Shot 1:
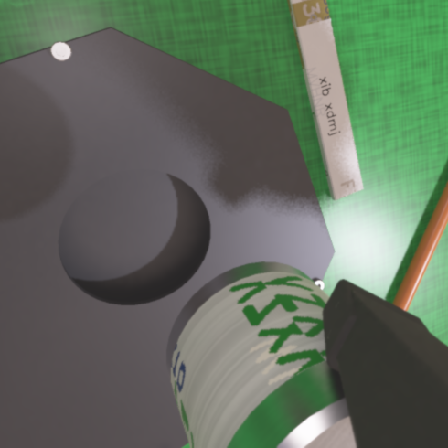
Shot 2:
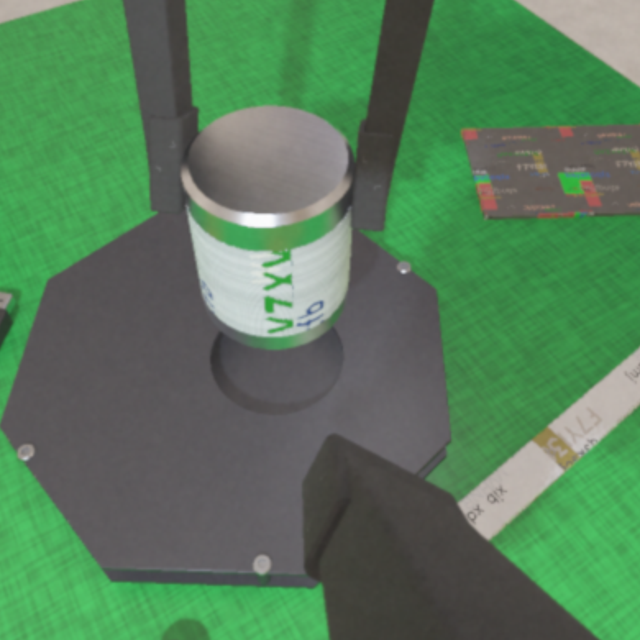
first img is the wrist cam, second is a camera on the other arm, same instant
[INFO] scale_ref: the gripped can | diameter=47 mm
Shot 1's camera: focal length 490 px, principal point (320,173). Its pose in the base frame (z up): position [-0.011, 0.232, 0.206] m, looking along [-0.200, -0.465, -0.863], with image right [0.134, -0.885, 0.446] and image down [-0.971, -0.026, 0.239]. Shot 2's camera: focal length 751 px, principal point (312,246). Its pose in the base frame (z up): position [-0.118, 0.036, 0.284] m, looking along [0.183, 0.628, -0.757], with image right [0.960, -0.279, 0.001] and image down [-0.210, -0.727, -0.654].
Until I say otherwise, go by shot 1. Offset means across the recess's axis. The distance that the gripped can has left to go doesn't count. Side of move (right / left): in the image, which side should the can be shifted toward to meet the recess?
Left
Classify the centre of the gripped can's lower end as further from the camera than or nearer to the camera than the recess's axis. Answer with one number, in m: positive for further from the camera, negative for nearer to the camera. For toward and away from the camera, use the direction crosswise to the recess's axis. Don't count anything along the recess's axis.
0.013
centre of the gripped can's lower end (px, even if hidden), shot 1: (250,336)
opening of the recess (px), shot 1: (139,239)
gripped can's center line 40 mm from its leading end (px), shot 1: (310,433)
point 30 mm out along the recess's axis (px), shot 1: (151,270)
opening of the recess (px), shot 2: (277,354)
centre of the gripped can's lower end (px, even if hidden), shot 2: (275,292)
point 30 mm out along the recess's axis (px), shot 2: (274,312)
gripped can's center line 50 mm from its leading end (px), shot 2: (269,183)
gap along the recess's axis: 0.071 m
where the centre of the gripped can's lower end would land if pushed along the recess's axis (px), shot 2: (282,400)
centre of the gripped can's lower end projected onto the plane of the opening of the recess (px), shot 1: (194,244)
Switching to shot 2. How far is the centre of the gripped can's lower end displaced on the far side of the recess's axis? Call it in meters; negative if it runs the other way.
-0.022
